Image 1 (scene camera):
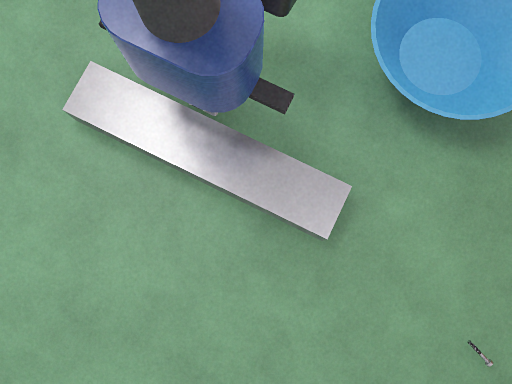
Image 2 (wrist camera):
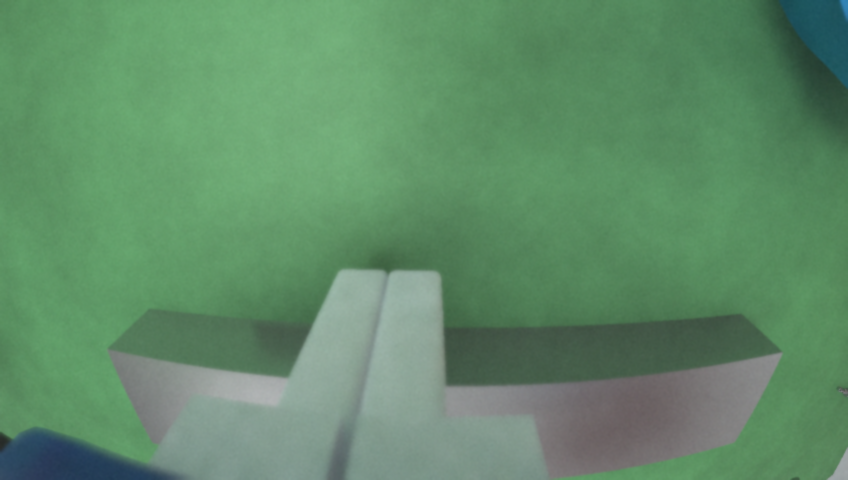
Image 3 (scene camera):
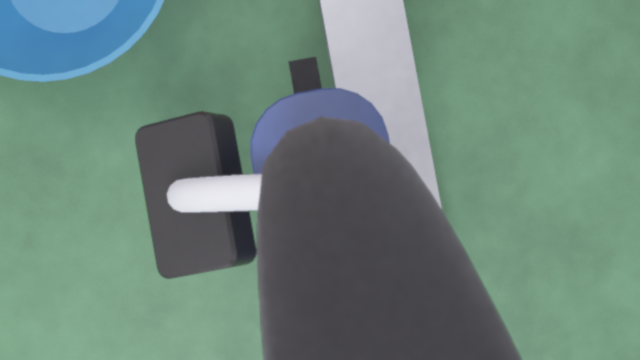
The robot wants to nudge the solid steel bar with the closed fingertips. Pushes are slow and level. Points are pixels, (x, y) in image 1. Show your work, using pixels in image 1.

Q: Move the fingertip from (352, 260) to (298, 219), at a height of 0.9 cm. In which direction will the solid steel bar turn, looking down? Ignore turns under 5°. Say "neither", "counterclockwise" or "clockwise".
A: Center of mass: (207, 151)
Looking along the push, its line passes 0.2 cm right of the center of mass.
That leaves almost no lever to turn it.
Answer: neither
